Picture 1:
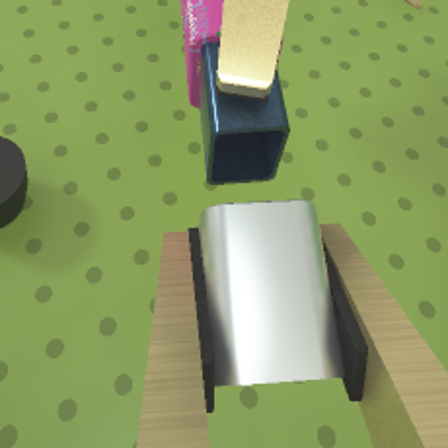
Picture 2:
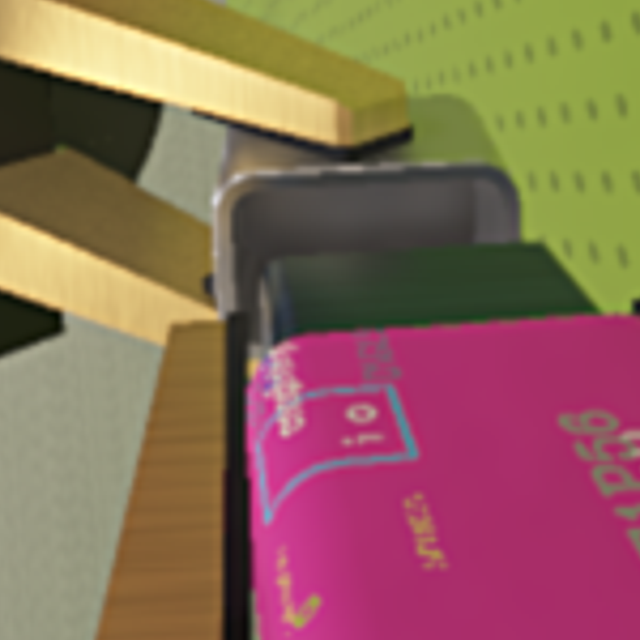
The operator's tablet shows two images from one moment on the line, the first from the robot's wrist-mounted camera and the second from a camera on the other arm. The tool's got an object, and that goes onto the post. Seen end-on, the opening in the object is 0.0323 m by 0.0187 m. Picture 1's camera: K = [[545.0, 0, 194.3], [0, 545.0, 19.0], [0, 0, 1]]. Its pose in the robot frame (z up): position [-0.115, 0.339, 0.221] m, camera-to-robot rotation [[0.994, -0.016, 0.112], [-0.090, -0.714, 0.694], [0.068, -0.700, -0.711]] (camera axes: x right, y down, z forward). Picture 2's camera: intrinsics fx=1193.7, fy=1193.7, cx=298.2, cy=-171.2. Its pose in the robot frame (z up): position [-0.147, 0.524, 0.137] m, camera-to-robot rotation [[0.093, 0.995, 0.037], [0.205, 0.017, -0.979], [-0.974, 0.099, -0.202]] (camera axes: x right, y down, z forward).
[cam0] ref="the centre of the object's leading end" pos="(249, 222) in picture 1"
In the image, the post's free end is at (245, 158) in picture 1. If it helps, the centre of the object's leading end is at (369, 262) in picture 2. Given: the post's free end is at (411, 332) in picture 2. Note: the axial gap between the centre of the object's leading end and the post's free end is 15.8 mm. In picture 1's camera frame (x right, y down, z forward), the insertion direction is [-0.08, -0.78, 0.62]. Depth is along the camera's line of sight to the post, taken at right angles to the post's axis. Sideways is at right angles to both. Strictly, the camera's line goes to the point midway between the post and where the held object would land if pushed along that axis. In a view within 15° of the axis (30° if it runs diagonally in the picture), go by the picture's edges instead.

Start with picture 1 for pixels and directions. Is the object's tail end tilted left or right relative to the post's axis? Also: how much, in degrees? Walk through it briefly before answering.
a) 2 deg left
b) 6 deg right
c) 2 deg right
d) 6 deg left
Leading end at (249, 222)
20 mm back along its center line: (261, 327)
If it were straight, that would be at (264, 325)
The difference has a component of 3.5 px left
At about 5.05 px/mm, that's 3.5 / 5.05 = 0.7 mm
Its tail end leans asin(0.7 / 20) = 2° that way, so its leading end points right
Answer: a
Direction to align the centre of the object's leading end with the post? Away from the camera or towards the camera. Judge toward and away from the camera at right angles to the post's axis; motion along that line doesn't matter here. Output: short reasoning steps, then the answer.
Picture 1: leading end at (249, 222), post at (245, 158)
Picture 2: leading end at (369, 262), post at (411, 332)
Let g be the gap along the axis, d the offset away from picture 1's camera, and s the offset to the right in picture 1
s ≈ -1.1 mm
In picture 1 it looks 13.7 mm out along the axis: 0.92 g + 0.39 d = 13.7
In picture 2 it looks -1.2 mm across the axis (right is positive): 0.87 d - 0.5 s = -1.2
Solving: g = 15.7 mm, d = -2.0 mm
Answer: away
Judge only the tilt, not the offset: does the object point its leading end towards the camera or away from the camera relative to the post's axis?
towards
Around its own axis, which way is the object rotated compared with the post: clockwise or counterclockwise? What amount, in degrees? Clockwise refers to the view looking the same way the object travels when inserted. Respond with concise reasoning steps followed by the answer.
Across its leading end, its midline runs from (197, 225) to (301, 220)
Matched to the post, that would run from (197, 225) to (301, 219)
So it's rolled about 1° clockwise
Answer: 1 deg clockwise
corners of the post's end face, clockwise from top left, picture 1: (210, 130), (292, 125), (273, 180), (206, 185)
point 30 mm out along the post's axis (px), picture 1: (265, 294)
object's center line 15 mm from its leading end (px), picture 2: (362, 214)
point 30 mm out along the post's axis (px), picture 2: (366, 229)
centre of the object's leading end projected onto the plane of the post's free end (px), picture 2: (393, 320)
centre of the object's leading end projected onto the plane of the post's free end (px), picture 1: (240, 155)
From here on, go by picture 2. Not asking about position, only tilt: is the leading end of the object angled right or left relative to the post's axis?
left
